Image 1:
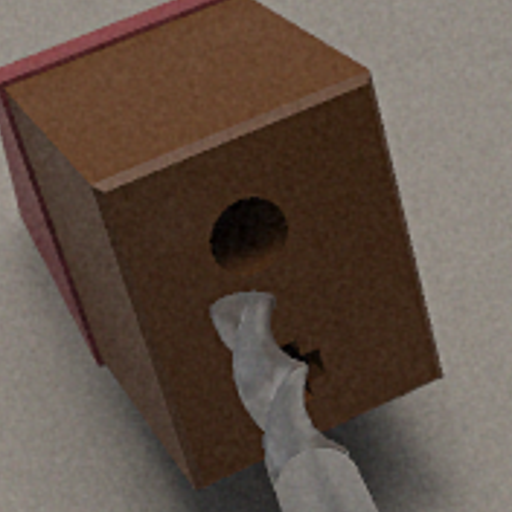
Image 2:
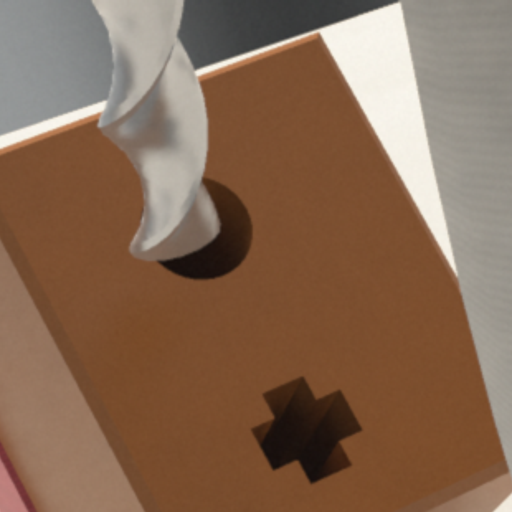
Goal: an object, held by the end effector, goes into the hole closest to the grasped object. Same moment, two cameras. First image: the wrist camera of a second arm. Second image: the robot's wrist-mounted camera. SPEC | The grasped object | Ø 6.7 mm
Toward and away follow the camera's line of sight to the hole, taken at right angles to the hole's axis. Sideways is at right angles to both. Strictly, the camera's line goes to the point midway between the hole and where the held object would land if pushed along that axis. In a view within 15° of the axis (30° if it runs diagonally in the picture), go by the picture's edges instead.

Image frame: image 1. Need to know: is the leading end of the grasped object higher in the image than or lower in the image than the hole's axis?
Lower
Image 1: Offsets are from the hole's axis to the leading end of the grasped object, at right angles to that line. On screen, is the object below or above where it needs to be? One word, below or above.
below
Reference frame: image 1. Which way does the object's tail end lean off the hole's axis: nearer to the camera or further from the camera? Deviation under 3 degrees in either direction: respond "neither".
Nearer
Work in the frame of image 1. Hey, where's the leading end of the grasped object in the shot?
[243, 306]
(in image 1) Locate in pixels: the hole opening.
[249, 236]
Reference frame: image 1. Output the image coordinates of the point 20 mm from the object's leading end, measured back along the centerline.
[278, 390]
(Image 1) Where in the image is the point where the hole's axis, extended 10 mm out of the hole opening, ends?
[287, 272]
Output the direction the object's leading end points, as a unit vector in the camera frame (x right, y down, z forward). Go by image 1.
[-0.15, -0.37, 0.92]
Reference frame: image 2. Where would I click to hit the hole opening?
[196, 227]
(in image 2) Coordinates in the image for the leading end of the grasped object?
[174, 237]
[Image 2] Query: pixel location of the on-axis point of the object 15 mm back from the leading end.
[153, 126]
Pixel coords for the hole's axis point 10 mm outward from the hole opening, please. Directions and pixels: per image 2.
[218, 161]
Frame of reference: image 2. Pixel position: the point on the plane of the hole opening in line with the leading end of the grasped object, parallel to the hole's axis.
[161, 283]
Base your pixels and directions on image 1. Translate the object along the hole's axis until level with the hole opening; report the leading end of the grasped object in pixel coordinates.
[216, 278]
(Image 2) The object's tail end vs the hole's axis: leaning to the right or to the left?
Left
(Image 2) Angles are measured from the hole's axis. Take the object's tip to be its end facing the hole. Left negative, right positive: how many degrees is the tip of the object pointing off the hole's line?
12°
